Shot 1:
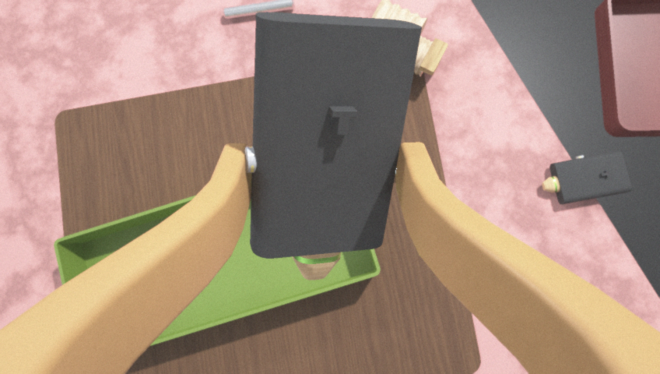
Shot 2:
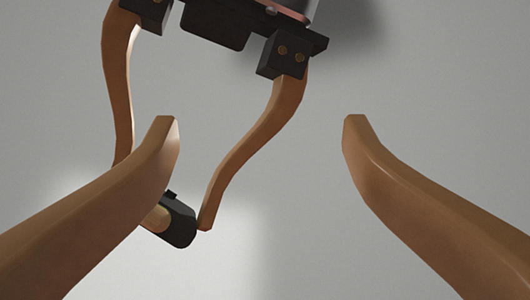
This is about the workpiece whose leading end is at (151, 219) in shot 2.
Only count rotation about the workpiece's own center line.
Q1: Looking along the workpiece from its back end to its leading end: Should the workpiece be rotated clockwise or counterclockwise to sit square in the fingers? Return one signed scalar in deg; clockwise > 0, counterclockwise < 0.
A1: 16
